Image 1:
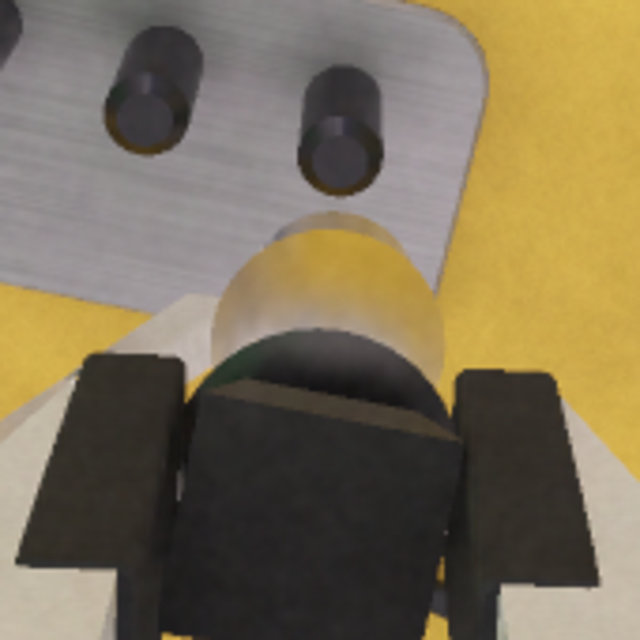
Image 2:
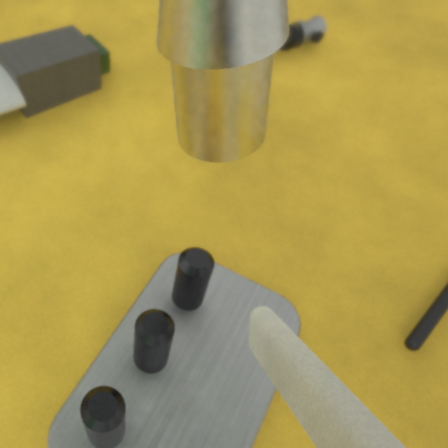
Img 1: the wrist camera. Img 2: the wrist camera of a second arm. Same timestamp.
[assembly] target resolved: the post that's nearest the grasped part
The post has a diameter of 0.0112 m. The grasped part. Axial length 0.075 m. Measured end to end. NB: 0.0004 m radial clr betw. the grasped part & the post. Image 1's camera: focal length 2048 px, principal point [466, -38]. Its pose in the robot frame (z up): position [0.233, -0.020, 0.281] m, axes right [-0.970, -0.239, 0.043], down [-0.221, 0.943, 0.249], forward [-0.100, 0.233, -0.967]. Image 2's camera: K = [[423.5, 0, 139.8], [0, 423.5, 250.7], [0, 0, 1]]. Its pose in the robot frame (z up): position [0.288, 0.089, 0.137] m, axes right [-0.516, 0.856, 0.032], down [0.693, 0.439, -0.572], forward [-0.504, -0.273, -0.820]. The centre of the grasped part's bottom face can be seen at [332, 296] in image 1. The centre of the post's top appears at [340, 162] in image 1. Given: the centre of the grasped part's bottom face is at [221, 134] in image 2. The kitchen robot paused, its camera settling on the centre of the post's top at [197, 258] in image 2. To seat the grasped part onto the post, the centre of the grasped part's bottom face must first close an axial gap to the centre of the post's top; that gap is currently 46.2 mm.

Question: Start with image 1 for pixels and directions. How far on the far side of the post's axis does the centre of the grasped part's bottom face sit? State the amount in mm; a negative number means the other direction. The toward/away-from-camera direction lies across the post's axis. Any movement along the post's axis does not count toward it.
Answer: -1.6
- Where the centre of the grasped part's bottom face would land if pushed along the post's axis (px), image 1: [340, 150]
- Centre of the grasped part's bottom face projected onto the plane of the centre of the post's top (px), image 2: [192, 256]

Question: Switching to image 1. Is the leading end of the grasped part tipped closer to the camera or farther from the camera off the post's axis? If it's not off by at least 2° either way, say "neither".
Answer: Farther

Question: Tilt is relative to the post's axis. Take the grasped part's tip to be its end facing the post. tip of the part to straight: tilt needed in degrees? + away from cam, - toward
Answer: -11°

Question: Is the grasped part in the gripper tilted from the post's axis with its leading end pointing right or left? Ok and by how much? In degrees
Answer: 1° right
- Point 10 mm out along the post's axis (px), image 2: [202, 238]
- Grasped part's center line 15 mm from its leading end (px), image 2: [221, 68]
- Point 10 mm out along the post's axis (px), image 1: [338, 189]

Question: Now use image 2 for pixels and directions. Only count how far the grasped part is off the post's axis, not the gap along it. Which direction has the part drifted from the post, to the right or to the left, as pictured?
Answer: It has drifted to the left.

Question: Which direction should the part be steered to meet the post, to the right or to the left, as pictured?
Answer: It should be steered to the right.
